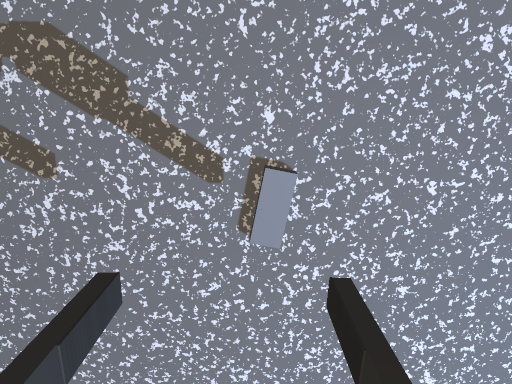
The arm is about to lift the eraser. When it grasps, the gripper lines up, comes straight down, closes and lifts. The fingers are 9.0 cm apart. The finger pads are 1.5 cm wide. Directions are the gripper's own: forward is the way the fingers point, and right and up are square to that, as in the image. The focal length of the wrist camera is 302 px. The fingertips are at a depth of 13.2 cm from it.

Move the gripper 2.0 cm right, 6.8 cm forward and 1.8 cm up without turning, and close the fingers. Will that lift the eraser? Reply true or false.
true

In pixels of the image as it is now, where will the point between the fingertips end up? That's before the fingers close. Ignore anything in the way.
(266, 205)

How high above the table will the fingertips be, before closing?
0.7 cm

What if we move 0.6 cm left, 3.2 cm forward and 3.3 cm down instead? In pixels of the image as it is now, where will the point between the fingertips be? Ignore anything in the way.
(218, 308)

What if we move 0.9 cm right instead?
(245, 290)

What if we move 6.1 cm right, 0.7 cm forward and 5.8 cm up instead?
(376, 158)

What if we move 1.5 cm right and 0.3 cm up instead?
(259, 284)

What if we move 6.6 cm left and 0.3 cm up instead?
(72, 279)

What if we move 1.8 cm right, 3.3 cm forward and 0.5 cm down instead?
(263, 264)

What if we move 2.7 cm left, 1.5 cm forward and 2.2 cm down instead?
(173, 310)

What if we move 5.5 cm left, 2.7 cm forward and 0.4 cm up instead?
(123, 251)
